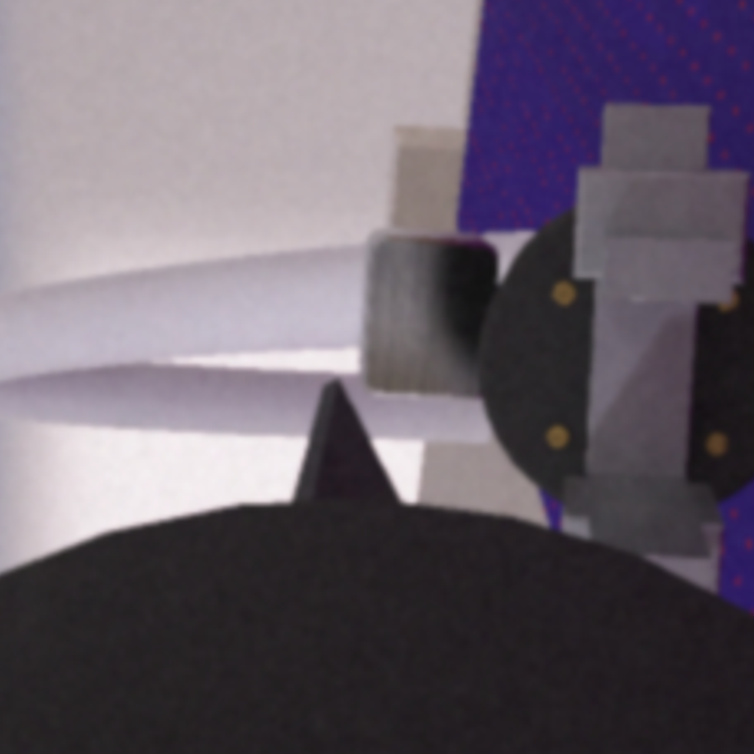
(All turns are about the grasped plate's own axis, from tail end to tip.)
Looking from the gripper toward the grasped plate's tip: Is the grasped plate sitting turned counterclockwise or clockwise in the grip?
Counterclockwise
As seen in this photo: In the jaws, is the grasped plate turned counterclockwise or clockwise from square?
Counterclockwise
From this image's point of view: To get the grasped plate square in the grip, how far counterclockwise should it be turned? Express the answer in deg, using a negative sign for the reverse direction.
-29
